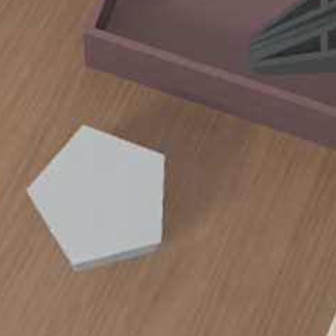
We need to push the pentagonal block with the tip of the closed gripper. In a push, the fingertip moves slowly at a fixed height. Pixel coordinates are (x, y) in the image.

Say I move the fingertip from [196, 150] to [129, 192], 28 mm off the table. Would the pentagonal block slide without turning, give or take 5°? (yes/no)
yes
